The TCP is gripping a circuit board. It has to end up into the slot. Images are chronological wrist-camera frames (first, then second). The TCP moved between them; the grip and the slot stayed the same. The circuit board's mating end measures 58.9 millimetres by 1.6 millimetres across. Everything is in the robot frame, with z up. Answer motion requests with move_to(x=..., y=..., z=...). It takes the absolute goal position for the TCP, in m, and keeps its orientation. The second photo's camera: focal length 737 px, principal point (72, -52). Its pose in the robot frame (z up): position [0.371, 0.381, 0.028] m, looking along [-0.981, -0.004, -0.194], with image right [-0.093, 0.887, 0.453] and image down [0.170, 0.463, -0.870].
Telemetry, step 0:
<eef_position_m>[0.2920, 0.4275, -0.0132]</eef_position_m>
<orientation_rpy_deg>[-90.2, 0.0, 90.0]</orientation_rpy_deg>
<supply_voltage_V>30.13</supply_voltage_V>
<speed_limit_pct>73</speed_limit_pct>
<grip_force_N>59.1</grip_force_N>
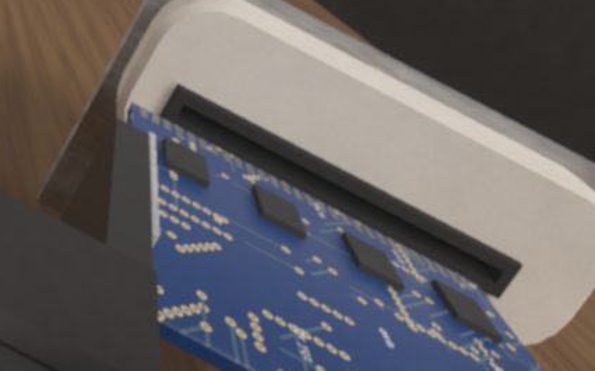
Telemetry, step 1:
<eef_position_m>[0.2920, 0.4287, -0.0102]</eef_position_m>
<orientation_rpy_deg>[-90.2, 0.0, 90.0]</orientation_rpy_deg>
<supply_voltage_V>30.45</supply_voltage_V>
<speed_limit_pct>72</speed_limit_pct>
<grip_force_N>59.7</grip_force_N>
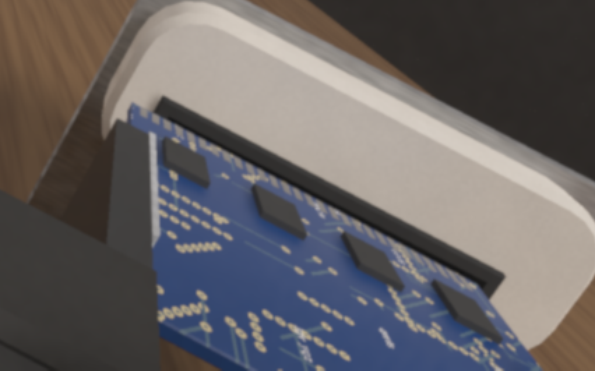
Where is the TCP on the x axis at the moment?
0.2920 m

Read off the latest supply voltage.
30.45 V
